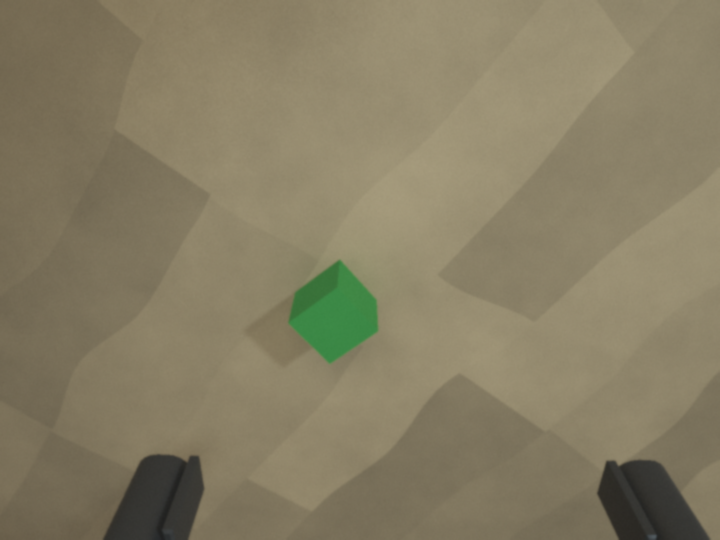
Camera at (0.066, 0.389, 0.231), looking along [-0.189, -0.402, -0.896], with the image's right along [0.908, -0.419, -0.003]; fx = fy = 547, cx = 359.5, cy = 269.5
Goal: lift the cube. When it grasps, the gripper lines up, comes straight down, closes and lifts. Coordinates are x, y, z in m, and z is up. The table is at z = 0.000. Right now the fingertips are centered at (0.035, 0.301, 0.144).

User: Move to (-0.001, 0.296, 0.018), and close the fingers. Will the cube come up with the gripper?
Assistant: No.

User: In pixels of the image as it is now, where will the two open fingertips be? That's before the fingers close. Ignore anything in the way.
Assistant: (214, 283) and (411, 285)

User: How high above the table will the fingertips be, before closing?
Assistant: 0.018 m
